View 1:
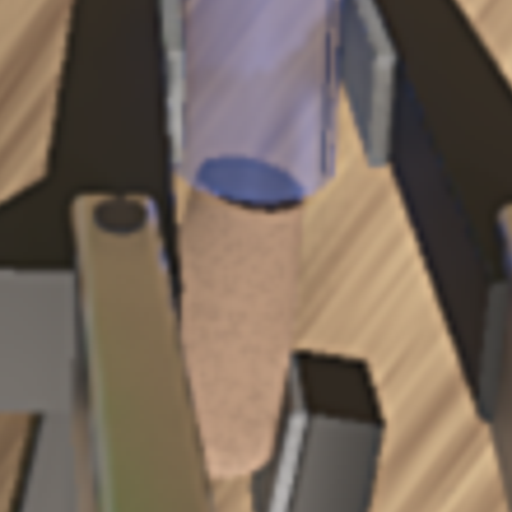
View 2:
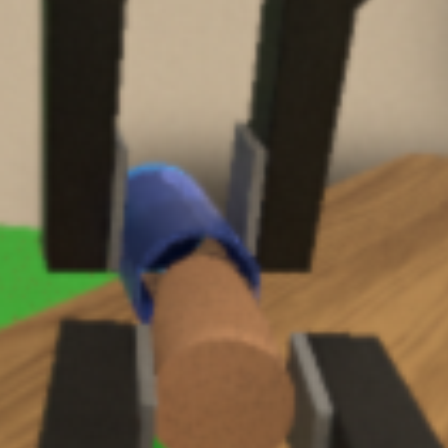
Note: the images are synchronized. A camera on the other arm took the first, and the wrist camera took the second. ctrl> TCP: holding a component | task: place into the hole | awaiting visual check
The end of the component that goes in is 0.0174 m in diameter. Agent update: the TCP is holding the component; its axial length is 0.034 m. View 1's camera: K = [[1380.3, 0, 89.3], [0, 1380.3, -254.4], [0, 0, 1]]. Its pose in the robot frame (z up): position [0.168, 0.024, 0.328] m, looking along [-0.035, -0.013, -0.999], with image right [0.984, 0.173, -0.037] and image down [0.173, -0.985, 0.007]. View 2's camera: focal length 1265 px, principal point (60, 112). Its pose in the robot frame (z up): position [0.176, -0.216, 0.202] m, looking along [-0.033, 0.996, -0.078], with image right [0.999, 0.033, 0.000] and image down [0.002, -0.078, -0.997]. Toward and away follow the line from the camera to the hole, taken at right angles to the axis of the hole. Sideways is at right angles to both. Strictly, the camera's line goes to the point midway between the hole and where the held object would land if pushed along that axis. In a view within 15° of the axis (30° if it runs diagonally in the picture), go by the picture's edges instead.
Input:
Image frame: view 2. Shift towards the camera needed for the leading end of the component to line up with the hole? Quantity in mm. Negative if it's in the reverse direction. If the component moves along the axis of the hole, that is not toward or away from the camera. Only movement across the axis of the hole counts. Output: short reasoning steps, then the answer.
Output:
View 2: leading end at (201, 298), hole at (197, 291)
View 1: leading end at (251, 183), hole at (251, 163)
Let g be the gap along the axis, d the offset away from view 2's camera, and s the offset to the right in view 2
s ≈ 0.0 mm
In view 2 it looks 1.1 mm out along the axis: 0.42 g + 0.91 d = 1.1
In view 1 it looks 2.3 mm out along the axis: 0.9 g - 0.38 d + 0.19 s = 2.3
Solving: g = 2.6 mm, d = 0.0 mm
=> 0.0
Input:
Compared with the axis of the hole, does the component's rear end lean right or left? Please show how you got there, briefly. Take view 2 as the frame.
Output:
Leading end at (201, 298)
30 mm back along its center line: (218, 391)
If it were straight, that would be at (253, 383)
The difference has a component of 33.4 px left
At about 7.81 px/mm, that's 33.4 / 7.81 = 4.3 mm
Its rear end leans asin(4.3 / 30) = 8° that way, so its leading end points right
=> Left
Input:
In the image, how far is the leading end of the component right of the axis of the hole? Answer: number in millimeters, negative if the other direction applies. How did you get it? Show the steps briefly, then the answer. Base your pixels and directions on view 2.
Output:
Leading end at (201, 298), hole at (197, 291)
Gap along the axis ≈ 2.6 mm
Pushed straight in, it lands at (197, 291)
Its miss has a component of 0.3 px left
Scale that way ≈ 6.54 px/mm
Offset = 0.3 / 6.54 = 0.0 mm
=> 0.0
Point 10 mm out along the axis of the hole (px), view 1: (249, 240)
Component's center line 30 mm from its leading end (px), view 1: (207, 397)
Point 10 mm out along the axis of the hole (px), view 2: (212, 316)
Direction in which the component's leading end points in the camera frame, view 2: [0.03, -0.26, 0.97]
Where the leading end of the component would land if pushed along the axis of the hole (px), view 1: (251, 163)
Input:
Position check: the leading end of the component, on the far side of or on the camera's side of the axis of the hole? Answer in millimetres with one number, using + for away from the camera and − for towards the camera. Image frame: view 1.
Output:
+0.1
